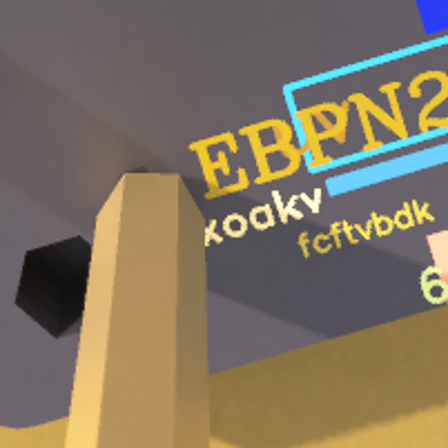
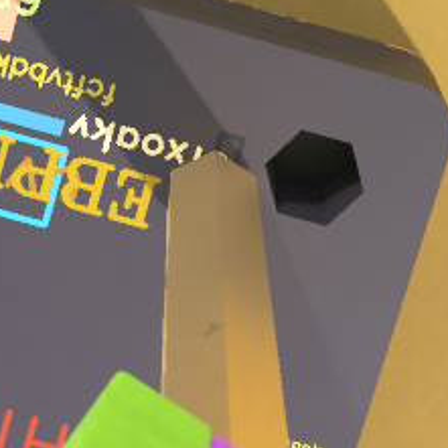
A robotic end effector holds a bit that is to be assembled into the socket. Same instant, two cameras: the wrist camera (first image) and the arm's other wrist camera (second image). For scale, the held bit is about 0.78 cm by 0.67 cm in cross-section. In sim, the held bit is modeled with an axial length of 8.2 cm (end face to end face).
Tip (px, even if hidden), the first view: (151, 215)
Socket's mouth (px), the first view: (67, 287)
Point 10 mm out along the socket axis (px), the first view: (62, 343)
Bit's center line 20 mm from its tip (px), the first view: (144, 327)
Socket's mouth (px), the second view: (314, 178)
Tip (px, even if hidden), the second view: (211, 195)
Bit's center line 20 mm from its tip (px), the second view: (215, 291)
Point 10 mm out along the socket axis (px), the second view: (320, 220)
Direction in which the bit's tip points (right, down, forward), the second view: [-0.01, -0.17, 0.99]
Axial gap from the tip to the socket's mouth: 0.2 mm
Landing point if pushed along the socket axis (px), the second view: (211, 194)
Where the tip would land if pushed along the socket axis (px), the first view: (151, 214)
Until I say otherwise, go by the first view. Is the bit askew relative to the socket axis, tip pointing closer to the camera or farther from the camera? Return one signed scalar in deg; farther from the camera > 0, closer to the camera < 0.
-1
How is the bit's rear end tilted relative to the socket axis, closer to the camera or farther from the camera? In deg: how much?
1° farther
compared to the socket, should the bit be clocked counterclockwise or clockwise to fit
counterclockwise
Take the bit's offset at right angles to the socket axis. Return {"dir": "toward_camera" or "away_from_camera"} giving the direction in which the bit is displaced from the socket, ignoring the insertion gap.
{"dir": "toward_camera"}
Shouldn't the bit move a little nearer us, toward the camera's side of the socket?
No
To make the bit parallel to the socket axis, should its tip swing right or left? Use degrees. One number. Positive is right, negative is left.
-1
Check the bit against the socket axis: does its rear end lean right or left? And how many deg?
1° left
